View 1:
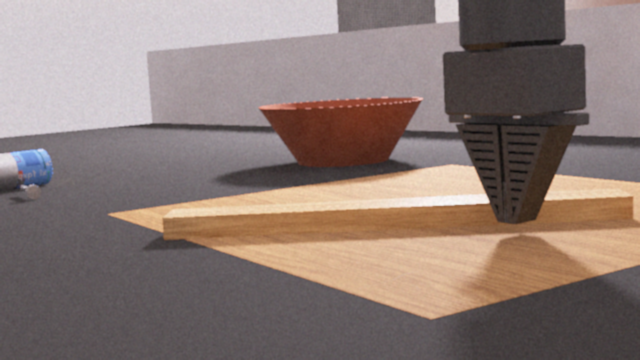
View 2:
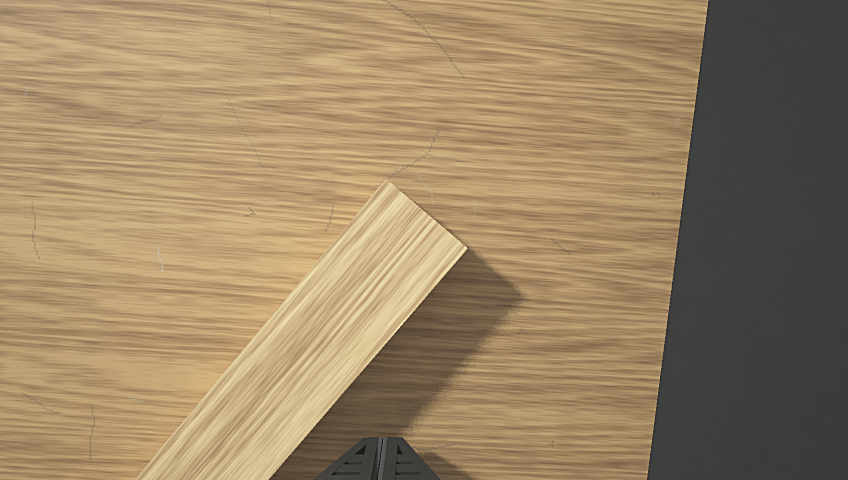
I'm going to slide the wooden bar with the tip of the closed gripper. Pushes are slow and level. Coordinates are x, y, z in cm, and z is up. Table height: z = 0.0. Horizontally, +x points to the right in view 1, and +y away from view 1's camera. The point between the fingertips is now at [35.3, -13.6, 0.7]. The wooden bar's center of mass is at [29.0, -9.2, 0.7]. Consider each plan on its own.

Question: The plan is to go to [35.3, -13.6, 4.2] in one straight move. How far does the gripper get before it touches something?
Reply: All the way

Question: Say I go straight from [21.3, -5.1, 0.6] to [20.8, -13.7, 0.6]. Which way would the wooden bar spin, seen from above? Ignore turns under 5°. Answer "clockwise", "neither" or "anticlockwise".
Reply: anticlockwise

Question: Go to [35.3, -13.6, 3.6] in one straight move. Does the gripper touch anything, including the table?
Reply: No

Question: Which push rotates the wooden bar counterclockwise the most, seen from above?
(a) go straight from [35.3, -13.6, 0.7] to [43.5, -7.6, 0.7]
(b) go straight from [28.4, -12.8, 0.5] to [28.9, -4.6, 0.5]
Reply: (a)

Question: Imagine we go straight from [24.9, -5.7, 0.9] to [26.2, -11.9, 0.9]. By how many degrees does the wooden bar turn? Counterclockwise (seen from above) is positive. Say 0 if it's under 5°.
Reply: 22

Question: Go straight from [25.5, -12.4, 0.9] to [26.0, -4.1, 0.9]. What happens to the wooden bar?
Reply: It slides, and turns clockwise by about 30° (seen from above).
